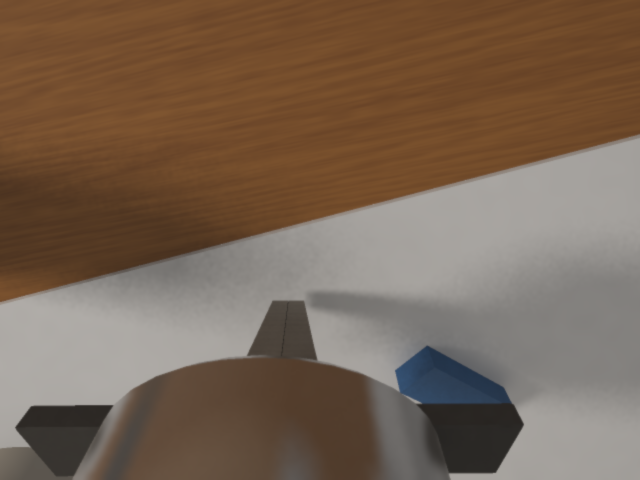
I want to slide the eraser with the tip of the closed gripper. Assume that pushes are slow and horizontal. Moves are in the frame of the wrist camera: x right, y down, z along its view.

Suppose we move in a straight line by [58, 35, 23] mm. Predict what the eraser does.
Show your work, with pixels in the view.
The push goes from [288, 308] to [427, 378].
In the view, it goes mostly right.
The center of mass is at [454, 389].
The push's line passes through the center of mass.
Pushing right, through the center of mass, slides it with almost no turn.
Answer: It slides along with almost no turn.
